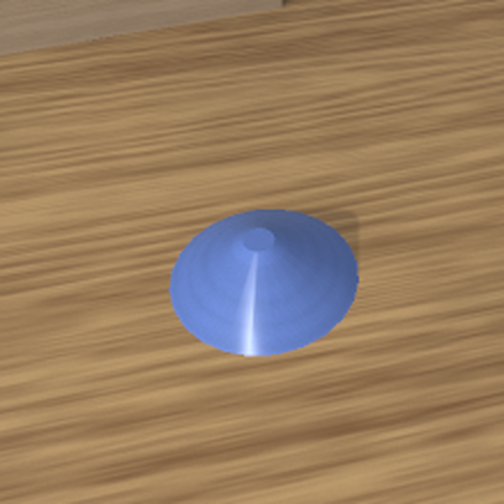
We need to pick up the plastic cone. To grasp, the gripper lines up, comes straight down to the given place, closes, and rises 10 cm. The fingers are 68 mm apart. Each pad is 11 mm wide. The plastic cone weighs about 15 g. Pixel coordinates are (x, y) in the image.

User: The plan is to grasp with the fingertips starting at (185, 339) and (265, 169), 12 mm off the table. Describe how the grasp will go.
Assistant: It slips out of the fingers as they lift.
